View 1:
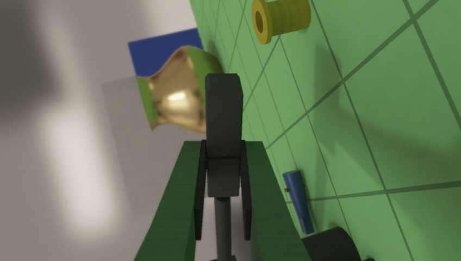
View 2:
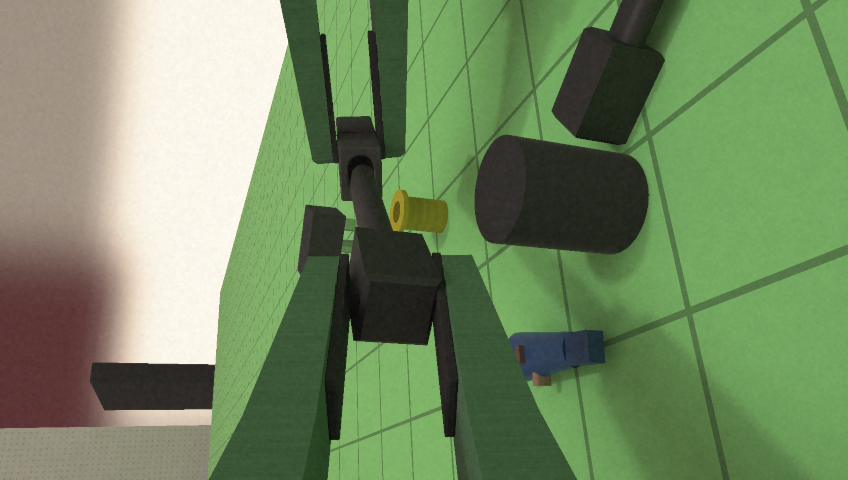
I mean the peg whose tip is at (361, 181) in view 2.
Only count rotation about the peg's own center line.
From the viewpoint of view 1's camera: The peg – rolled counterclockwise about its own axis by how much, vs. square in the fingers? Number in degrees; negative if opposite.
+10.1
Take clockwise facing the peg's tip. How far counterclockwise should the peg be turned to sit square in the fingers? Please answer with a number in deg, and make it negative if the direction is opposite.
-10.1
